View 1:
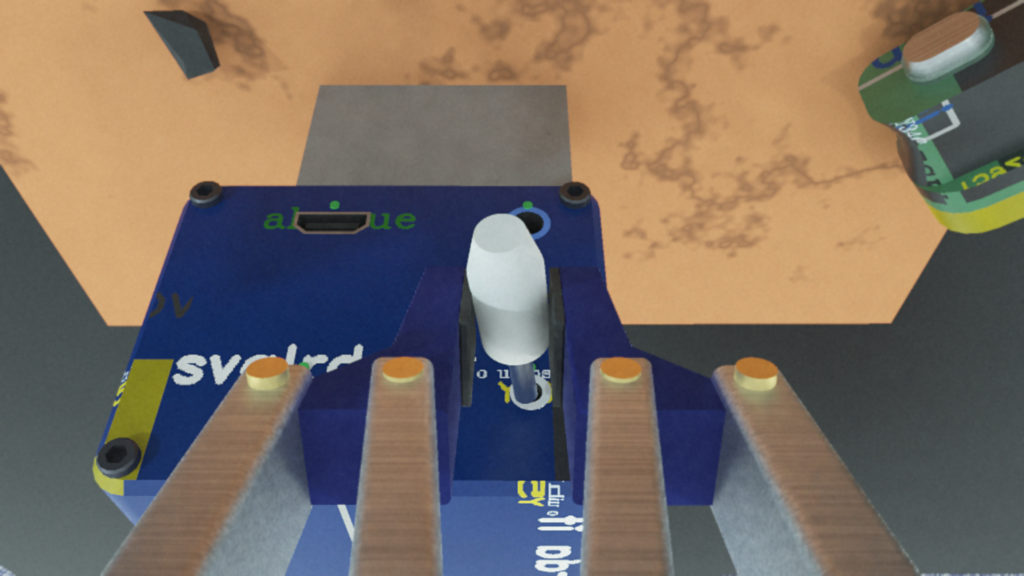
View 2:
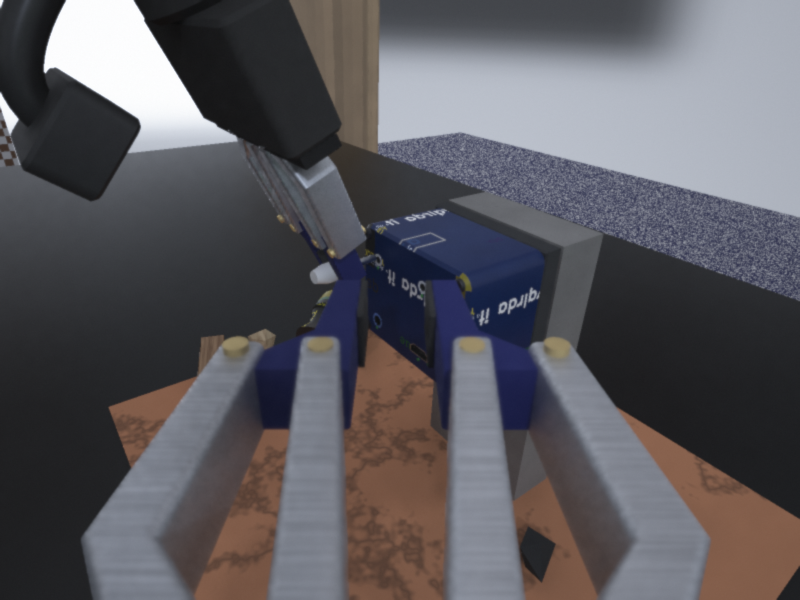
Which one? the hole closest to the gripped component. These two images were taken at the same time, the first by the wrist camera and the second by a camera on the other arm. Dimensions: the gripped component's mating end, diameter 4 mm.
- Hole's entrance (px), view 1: (530, 391)
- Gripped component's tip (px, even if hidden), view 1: (526, 395)
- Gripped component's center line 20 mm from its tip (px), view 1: (515, 328)
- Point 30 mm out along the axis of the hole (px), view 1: (534, 285)
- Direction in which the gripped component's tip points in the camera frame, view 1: [0.10, 0.62, 0.78]
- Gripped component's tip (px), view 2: (374, 257)
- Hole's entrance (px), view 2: (378, 260)
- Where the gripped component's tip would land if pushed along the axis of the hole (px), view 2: (379, 256)
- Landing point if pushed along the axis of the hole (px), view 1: (525, 404)
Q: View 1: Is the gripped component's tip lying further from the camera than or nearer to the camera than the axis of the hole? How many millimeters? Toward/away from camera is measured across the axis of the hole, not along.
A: 2.7 mm nearer
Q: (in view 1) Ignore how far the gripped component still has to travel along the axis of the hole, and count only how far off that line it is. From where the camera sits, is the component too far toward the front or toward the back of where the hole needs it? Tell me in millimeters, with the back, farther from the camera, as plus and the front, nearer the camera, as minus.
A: -2.7 mm
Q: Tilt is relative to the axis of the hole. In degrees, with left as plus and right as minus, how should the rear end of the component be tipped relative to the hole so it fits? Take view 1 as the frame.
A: -6°
